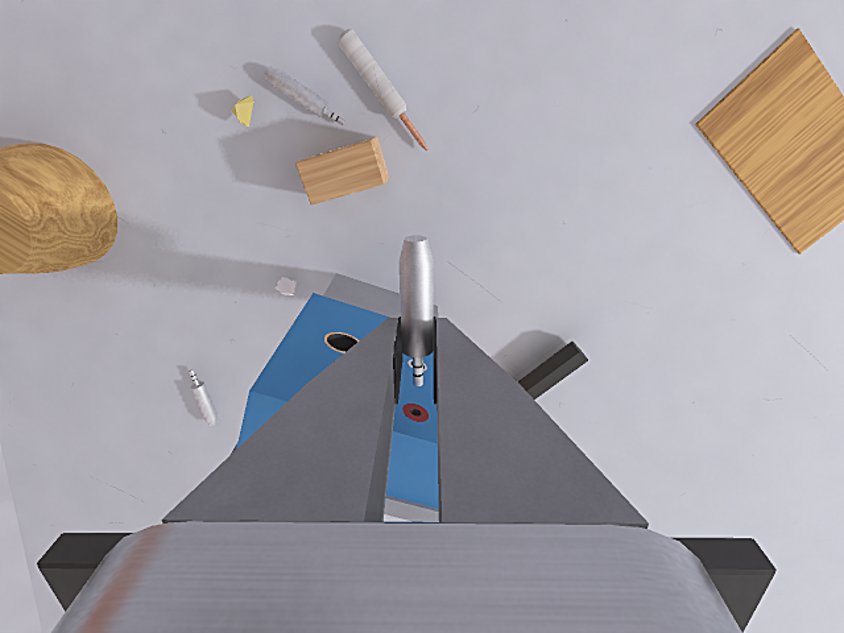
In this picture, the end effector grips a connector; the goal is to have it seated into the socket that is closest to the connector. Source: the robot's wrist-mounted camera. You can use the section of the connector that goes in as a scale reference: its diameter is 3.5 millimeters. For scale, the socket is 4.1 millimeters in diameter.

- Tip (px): [418, 384]
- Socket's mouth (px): [415, 412]
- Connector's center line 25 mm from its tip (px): [417, 319]
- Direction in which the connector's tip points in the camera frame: [0.01, 0.90, 0.44]
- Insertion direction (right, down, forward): [-0.33, 0.86, 0.39]
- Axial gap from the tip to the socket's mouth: 10.0 mm
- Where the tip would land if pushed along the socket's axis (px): [408, 407]
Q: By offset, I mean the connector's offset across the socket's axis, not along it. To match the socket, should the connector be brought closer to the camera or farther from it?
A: Closer
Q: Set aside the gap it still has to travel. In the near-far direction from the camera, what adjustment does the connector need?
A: Move it nearer the camera.
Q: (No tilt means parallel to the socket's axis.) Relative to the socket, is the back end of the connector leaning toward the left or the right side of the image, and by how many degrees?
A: Toward the left side, 18.7 degrees
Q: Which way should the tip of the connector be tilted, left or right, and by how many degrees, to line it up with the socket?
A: Left, 18.7 degrees
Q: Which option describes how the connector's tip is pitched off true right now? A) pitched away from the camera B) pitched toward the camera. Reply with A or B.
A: A
